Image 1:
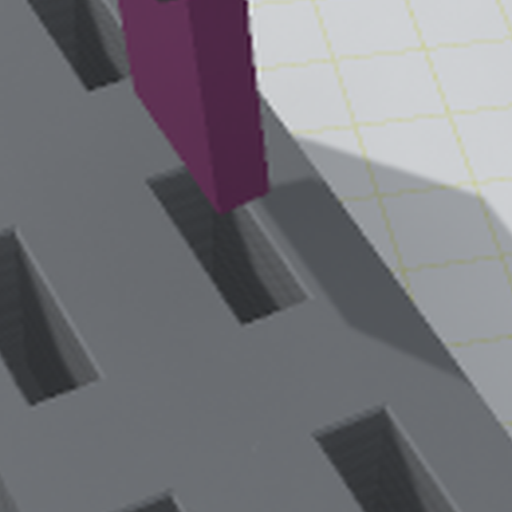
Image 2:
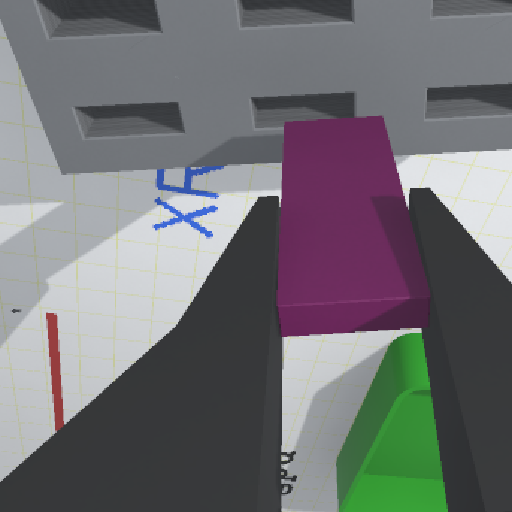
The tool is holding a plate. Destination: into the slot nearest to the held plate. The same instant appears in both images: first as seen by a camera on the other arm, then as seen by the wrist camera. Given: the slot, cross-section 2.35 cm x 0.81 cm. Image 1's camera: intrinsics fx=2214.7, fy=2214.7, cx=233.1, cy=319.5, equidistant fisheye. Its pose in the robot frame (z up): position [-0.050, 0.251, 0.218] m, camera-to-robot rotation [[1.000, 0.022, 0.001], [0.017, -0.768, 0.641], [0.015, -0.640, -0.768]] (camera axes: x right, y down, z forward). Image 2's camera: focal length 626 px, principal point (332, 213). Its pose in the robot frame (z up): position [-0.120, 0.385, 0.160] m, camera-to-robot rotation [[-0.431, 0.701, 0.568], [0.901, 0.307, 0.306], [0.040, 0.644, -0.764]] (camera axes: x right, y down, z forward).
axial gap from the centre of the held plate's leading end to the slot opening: 9 mm
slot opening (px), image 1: (228, 237)
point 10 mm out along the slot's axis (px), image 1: (229, 175)
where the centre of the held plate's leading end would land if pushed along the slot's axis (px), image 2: (332, 109)
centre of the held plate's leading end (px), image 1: (200, 141)
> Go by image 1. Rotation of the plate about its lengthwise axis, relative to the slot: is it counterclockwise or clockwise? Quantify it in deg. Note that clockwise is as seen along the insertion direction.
0 deg
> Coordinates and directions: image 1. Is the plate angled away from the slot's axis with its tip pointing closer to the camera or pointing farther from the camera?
farther
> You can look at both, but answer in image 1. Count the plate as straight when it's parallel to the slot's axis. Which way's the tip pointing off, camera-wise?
Away from the camera.
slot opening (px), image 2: (303, 111)
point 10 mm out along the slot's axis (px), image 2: (303, 135)
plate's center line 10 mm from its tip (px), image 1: (191, 79)
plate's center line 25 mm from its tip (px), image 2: (340, 190)
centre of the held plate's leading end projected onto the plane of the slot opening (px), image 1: (200, 198)
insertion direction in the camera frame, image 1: [-0.01, 0.64, 0.77]
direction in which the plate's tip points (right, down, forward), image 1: [0.09, 0.61, 0.79]
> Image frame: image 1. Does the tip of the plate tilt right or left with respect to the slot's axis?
right
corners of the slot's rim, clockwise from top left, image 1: (150, 180), (213, 158), (309, 297), (243, 322)
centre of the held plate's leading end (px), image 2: (334, 131)
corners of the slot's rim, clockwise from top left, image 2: (250, 99), (353, 93), (354, 124), (255, 129)
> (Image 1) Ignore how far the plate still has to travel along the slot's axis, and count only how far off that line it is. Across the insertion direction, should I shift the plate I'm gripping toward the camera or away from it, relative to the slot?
I should shift it toward the camera.
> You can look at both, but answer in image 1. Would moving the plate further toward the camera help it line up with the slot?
Yes
